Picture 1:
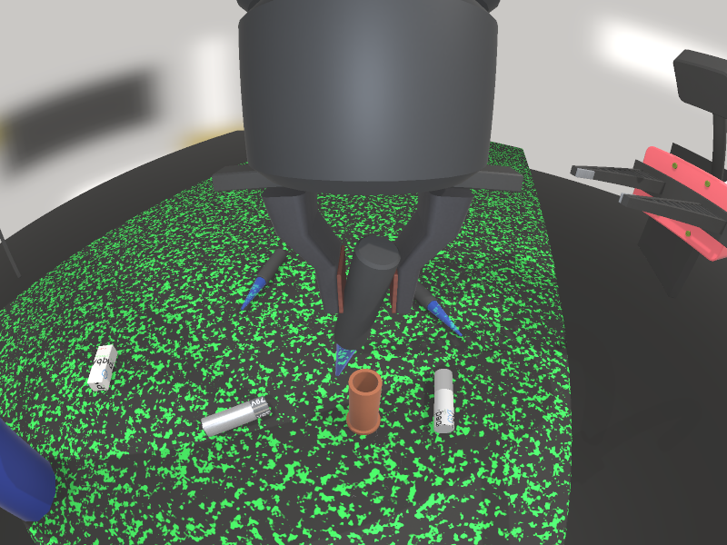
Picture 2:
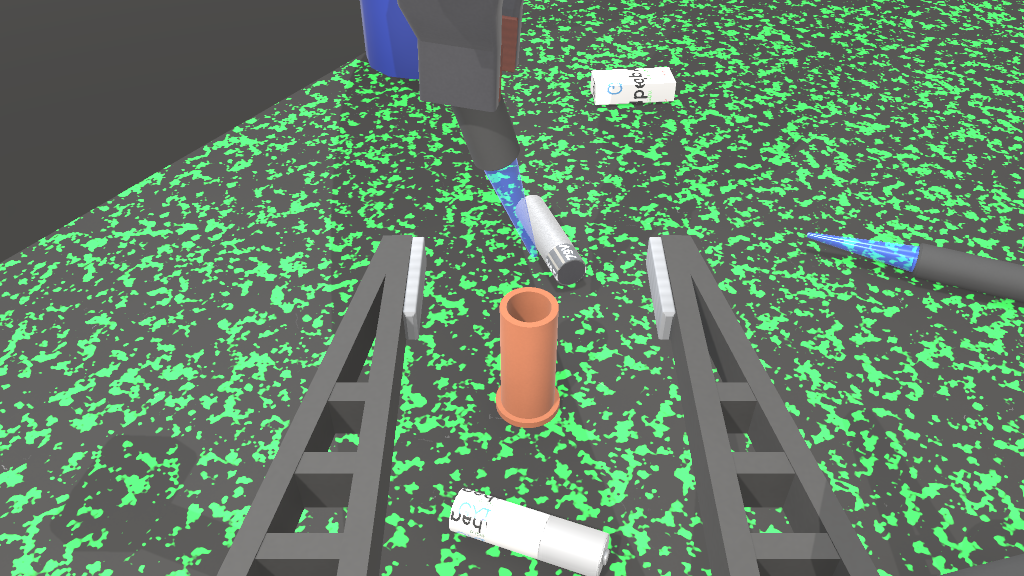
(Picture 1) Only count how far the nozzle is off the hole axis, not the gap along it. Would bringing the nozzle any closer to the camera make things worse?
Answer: Yes
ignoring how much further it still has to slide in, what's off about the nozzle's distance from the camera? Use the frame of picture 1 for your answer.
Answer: it's too close
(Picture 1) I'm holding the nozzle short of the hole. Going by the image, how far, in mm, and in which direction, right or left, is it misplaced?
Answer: 16.3 mm, left
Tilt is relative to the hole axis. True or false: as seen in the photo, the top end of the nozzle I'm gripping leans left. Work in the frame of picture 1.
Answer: False
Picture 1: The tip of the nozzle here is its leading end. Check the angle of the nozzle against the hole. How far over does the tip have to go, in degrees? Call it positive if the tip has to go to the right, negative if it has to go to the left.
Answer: +9°
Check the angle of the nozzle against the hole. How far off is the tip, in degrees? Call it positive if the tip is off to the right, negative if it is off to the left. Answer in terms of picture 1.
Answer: -9°
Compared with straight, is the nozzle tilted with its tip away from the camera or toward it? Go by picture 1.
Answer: It's tilted with its tip away from the camera.
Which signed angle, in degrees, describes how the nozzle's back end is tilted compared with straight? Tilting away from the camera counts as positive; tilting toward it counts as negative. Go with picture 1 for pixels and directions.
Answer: -14°
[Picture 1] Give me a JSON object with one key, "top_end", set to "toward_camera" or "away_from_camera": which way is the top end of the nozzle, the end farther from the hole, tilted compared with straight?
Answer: {"top_end": "toward_camera"}
